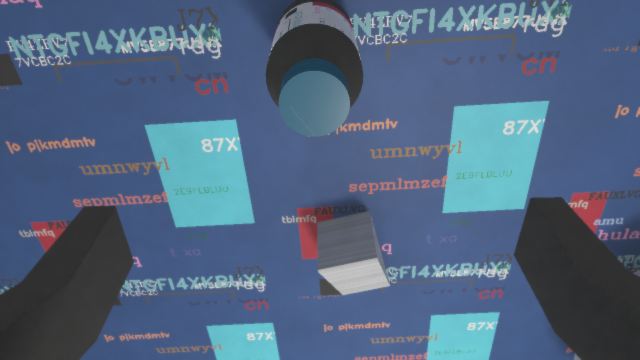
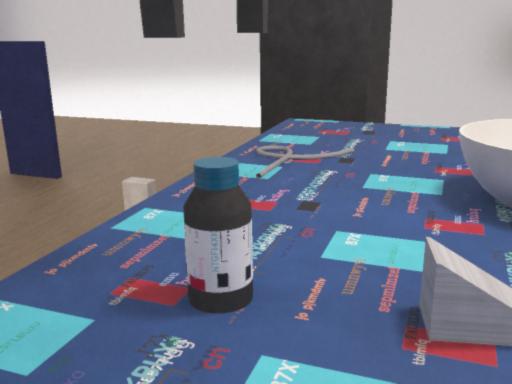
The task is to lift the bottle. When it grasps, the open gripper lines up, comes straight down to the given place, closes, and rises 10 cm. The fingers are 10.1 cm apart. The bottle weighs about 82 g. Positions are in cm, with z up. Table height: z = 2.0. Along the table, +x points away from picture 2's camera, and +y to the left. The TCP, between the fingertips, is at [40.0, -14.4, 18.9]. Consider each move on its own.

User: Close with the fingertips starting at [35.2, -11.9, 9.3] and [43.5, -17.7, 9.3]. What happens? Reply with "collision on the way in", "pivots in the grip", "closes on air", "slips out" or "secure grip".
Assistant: secure grip

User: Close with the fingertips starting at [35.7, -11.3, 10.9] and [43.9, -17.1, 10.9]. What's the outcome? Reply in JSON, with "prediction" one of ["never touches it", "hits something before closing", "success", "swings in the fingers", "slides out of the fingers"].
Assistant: {"prediction": "success"}

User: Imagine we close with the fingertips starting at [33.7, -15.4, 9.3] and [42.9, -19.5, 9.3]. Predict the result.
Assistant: The fingers miss it, and close on air.

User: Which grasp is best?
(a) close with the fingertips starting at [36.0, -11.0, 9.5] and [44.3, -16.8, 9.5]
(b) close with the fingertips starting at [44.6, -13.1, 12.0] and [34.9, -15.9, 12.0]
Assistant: (a)

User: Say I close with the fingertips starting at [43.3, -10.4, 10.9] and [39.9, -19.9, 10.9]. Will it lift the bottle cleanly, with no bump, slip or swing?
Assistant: No

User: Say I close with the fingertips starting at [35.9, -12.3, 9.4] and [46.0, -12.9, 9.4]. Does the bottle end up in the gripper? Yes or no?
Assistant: No

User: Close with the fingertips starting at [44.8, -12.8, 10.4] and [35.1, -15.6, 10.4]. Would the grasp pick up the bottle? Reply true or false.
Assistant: true

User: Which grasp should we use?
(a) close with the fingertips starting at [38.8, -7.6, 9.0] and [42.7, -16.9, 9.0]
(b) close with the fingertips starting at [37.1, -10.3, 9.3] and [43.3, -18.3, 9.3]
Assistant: (b)

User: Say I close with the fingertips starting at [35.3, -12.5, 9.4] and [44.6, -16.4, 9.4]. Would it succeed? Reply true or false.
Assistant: true

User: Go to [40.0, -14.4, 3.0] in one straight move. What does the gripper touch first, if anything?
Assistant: The bottle
